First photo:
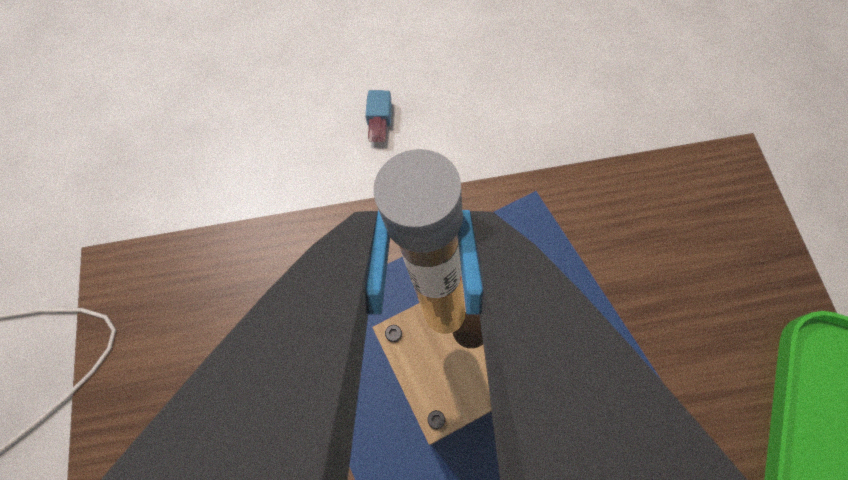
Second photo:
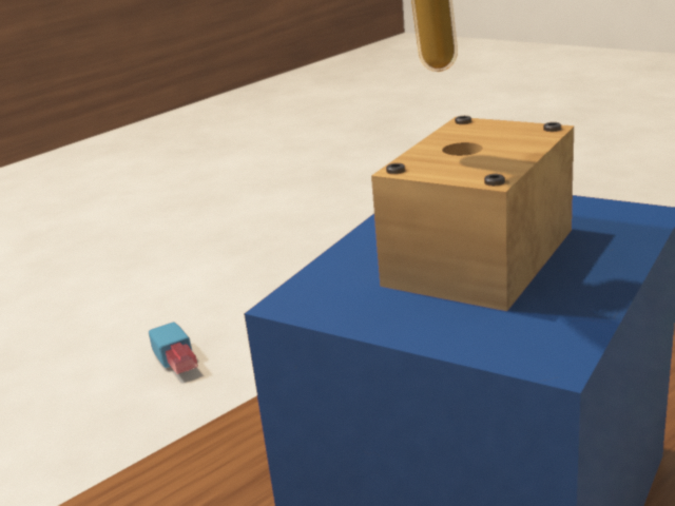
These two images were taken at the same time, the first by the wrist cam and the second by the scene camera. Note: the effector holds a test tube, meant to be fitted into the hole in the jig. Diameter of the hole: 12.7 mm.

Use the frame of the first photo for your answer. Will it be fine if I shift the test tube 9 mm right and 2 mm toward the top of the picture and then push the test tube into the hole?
Not yet. Swing the test tube's tail end 4° right and 2° toward the bottom of the picture, pivoting on its tip. Then make that move, and guide it straight in.
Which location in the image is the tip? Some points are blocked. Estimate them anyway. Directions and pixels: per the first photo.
(445, 318)
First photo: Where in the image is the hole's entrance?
(470, 329)
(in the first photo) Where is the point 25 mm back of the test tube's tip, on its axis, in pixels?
(440, 292)
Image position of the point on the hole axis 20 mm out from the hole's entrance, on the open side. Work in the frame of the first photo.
(474, 316)
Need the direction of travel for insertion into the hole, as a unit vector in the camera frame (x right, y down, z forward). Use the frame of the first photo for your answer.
[0.03, 0.36, 0.93]
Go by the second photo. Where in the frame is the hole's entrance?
(462, 148)
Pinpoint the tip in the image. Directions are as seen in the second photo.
(440, 70)
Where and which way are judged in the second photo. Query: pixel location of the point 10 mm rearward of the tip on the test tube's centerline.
(436, 36)
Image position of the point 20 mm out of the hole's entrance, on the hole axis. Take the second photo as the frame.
(460, 86)
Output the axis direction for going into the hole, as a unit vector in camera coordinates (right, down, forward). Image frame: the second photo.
[0.09, 0.90, 0.43]
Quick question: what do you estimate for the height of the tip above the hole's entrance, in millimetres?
27 mm
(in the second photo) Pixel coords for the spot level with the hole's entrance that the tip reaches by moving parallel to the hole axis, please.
(444, 157)
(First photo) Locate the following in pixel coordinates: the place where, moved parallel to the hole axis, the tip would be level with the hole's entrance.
(445, 335)
